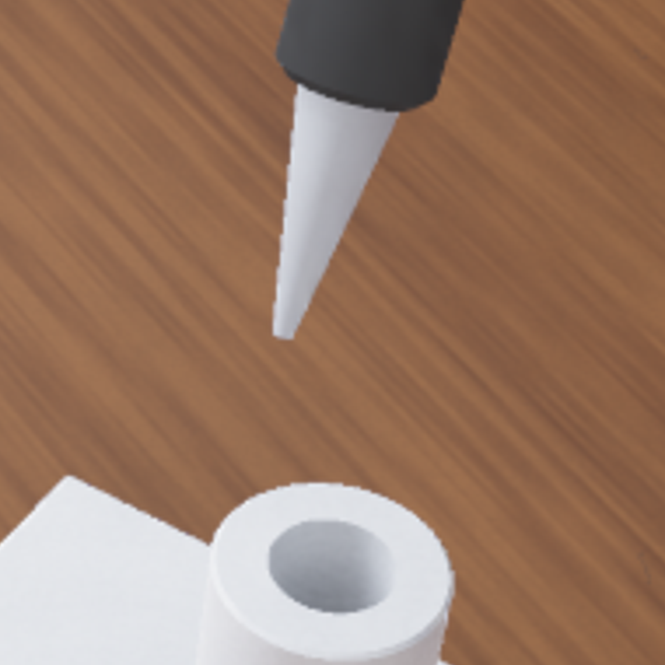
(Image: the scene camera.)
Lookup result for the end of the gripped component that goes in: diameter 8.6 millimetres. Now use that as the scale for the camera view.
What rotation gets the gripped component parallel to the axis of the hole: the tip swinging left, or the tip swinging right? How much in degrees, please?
right, 6°
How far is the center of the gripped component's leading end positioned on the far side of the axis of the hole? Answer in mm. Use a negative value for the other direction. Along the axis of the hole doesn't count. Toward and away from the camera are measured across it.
19.0
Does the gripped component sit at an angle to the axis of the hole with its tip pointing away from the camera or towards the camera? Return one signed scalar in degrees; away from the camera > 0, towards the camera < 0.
-20
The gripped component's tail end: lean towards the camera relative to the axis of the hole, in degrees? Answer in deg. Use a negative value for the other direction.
-20
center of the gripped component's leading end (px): (282, 334)
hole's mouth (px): (332, 565)
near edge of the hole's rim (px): (325, 612)
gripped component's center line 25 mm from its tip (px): (364, 44)
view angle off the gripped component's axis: 70°
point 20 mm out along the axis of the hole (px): (366, 375)
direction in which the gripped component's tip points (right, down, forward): [-0.22, 0.89, 0.41]
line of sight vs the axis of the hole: 45°
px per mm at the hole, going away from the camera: 9.1
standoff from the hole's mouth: 6.4 mm
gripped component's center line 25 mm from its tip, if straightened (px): (319, 84)
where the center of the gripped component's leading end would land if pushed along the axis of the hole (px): (274, 392)
